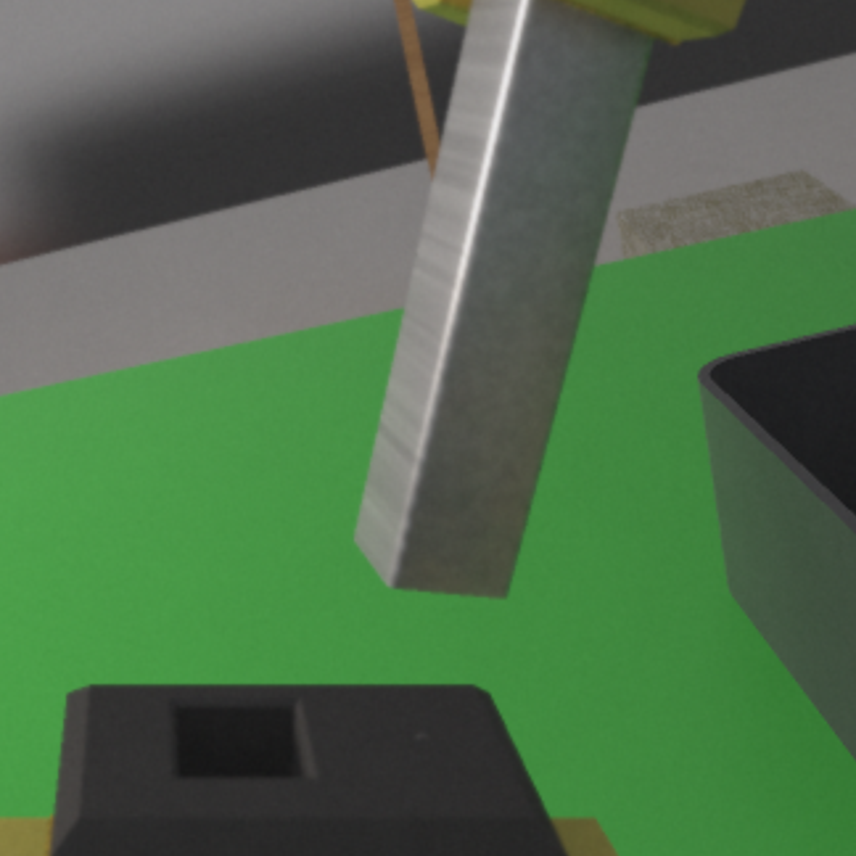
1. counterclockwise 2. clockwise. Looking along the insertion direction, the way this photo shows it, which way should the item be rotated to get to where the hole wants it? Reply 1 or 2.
2
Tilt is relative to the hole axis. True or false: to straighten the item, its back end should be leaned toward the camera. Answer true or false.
true
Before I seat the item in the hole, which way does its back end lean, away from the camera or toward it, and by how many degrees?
Away from the camera, by 4 degrees.
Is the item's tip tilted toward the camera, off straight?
Yes.
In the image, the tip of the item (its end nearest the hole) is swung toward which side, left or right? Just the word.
left
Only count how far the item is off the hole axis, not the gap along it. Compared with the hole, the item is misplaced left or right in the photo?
Right
